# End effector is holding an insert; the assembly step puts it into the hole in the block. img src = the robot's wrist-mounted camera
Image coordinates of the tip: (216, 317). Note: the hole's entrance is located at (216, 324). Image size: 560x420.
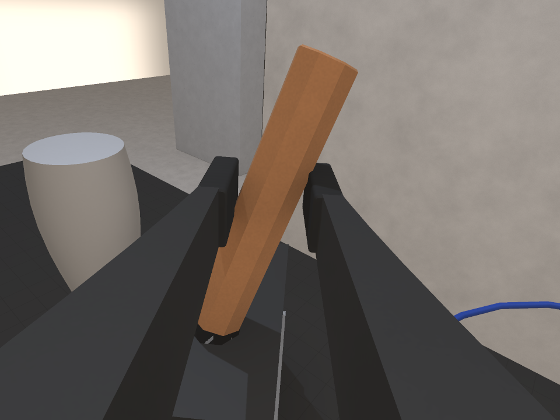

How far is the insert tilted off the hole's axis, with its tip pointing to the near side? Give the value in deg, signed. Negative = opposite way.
6

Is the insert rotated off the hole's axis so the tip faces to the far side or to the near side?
near side

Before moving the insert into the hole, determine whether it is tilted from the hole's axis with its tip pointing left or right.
left

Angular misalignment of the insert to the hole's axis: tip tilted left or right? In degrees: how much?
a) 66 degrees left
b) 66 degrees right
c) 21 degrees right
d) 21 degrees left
d

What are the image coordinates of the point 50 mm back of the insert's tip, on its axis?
(270, 191)

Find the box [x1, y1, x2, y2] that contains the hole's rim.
[190, 306, 241, 344]

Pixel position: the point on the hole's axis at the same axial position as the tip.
(216, 317)

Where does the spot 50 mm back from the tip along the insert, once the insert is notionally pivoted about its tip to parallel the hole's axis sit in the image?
(211, 190)

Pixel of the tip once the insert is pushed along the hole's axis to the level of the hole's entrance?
(216, 324)

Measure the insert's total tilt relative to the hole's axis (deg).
21 degrees
